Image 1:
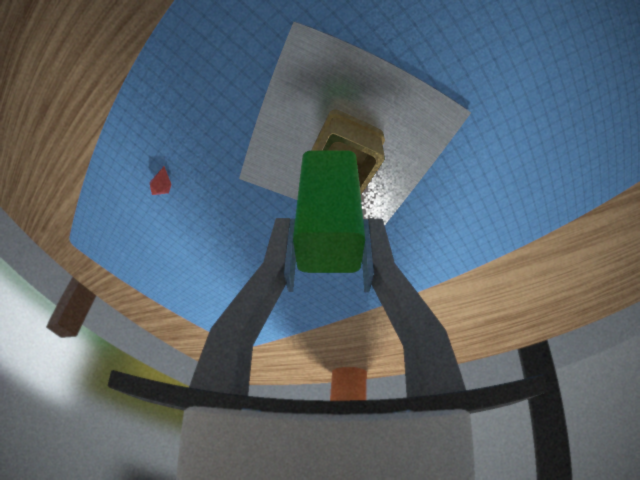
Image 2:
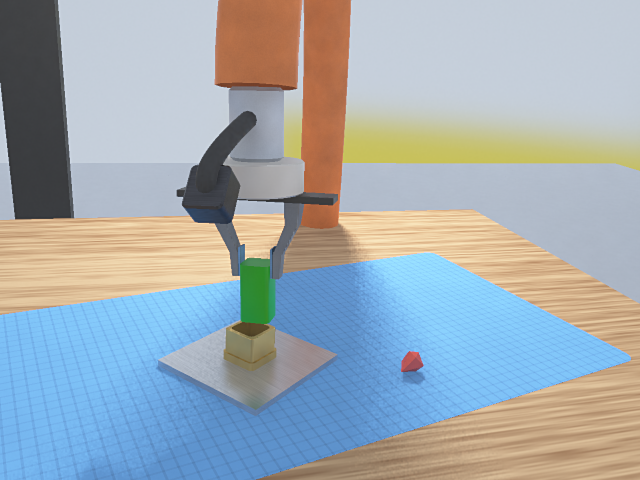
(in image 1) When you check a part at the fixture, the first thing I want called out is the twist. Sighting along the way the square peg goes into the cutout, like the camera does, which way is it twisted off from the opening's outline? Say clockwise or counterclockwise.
counterclockwise
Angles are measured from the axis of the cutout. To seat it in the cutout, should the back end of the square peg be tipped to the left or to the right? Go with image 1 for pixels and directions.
left
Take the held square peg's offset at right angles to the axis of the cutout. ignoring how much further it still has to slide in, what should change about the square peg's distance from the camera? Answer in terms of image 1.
make it farther
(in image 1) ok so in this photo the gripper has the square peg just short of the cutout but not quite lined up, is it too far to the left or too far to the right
too far to the left
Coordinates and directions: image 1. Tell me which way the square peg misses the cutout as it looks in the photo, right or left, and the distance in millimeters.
Left, 8.5 millimeters
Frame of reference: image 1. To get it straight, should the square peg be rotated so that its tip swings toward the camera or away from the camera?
Away from the camera
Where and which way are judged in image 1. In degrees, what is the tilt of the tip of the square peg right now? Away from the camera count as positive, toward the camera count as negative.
-5°
